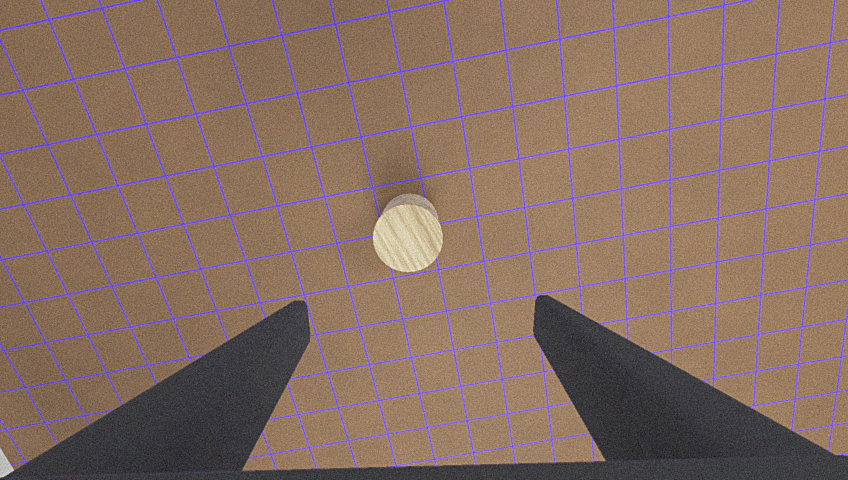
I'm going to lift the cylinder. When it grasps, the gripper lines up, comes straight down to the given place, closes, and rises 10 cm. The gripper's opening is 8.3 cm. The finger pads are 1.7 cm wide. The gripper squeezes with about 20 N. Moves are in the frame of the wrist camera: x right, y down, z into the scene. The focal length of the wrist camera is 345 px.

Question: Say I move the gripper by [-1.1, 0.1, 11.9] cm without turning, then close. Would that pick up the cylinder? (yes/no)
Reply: no
